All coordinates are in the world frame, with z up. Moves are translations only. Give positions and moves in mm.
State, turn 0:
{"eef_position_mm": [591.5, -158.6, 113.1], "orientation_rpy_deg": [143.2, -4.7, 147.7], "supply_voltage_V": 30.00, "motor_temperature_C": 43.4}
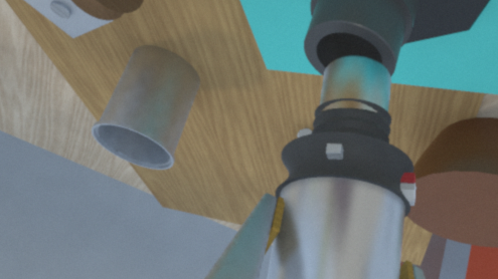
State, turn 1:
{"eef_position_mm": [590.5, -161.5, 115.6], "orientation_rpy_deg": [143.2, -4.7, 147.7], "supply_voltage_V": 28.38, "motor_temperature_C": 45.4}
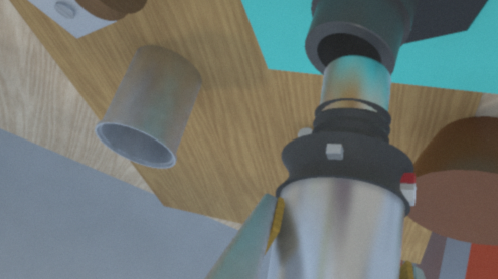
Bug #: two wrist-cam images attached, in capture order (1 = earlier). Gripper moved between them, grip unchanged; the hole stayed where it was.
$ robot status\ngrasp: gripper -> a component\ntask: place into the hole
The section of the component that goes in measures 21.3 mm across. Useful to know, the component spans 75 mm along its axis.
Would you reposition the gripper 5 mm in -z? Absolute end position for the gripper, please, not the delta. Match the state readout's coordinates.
[590.5, -161.5, 110.6]

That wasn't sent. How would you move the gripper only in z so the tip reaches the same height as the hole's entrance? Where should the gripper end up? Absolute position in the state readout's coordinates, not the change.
[590.5, -161.5, 106.0]

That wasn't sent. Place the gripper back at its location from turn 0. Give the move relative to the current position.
[1.0, 2.9, -2.5]
